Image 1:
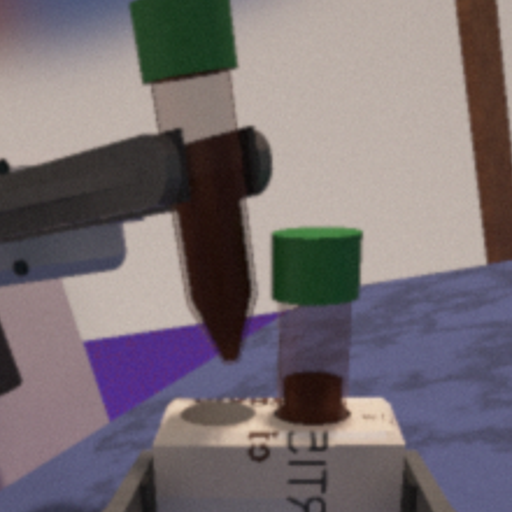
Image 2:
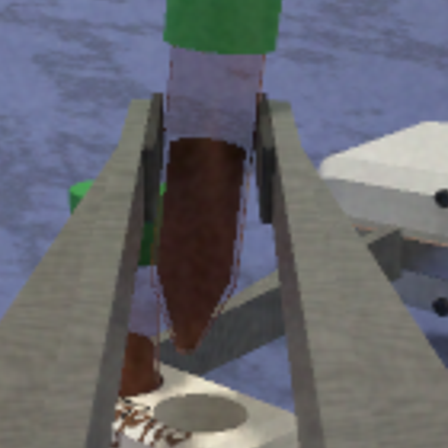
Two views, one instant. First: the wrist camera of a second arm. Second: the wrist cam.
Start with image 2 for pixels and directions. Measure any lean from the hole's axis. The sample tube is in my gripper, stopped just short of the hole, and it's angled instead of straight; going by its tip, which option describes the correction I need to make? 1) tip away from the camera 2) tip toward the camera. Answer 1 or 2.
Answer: 2
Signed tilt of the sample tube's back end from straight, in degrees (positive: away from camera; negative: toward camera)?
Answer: -5°
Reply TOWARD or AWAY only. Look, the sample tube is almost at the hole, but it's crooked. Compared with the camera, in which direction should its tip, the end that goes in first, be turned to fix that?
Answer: TOWARD
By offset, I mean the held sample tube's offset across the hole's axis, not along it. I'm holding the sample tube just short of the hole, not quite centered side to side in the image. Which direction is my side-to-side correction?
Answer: Rightward.
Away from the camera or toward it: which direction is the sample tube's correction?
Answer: Toward the camera.
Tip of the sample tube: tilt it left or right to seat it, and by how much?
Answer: Right by 5°
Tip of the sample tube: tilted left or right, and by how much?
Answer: Left by 5°
